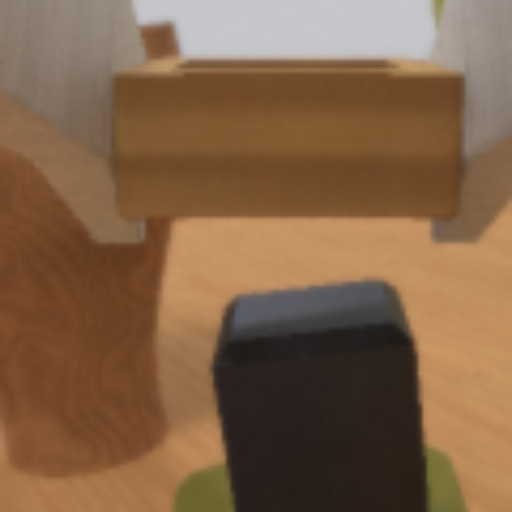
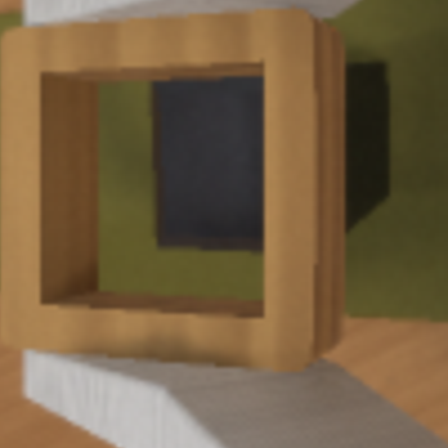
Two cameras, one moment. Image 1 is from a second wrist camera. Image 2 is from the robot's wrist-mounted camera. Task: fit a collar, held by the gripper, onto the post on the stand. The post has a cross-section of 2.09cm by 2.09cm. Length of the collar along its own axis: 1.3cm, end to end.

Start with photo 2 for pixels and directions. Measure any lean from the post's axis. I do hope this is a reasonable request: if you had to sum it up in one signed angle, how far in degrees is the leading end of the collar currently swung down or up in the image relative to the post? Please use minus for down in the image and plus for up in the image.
-6.6°
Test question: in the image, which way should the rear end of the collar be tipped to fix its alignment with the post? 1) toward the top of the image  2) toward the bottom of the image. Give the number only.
2
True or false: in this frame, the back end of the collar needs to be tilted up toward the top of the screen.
False
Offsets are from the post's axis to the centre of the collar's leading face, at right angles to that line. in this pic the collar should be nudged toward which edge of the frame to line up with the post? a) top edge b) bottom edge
a
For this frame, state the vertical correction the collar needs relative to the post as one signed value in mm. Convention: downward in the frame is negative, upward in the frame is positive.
+1.0 mm
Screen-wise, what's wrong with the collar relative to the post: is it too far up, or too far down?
It's too far down on the screen.
